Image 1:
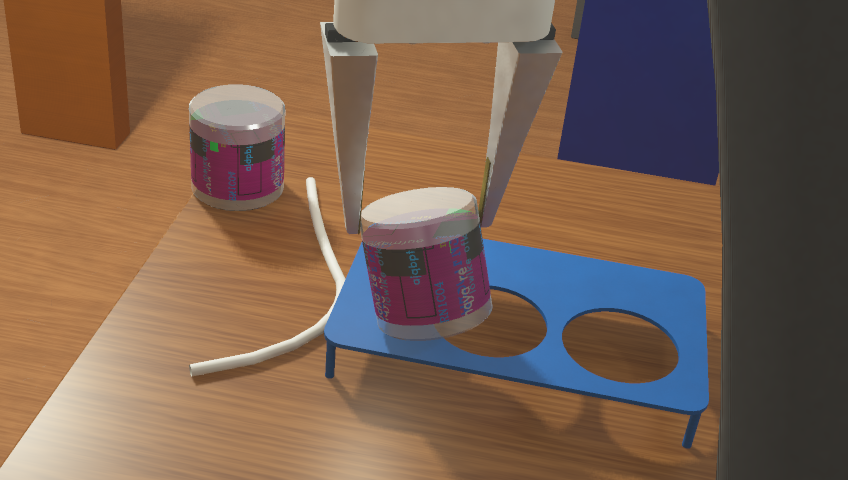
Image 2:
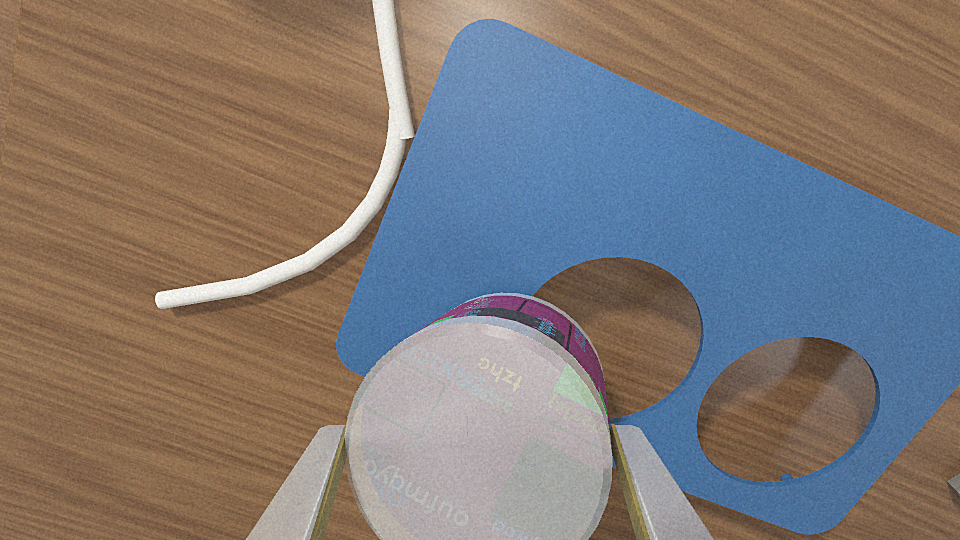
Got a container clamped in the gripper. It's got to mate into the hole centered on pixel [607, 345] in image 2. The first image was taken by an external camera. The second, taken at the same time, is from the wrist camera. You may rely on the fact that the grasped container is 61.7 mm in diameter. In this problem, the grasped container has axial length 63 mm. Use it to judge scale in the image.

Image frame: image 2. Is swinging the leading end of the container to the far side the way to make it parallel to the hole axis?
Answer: no
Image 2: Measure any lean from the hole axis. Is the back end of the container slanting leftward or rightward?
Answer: It slants leftward.
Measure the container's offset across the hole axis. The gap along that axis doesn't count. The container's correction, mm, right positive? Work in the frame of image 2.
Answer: 35.0 mm
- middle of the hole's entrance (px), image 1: (489, 319)
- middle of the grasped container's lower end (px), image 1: (435, 317)
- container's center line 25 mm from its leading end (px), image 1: (428, 274)
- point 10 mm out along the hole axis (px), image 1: (491, 305)
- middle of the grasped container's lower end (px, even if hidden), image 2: (508, 385)
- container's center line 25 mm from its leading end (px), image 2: (496, 409)
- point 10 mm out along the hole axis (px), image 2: (613, 360)
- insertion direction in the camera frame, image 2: [0.00, -0.38, 0.92]
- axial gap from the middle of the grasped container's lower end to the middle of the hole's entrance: 11.2 mm
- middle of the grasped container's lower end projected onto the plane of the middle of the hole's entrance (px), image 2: (506, 367)
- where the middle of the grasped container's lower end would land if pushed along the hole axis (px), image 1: (433, 333)
